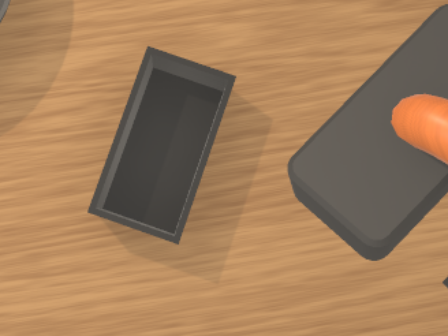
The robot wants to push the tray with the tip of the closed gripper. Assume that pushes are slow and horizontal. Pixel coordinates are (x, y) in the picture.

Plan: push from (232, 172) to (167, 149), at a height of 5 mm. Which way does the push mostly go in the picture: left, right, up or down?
left

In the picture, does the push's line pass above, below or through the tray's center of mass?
Through it

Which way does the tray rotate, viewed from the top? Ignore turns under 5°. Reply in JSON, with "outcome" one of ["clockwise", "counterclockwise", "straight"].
{"outcome": "straight"}
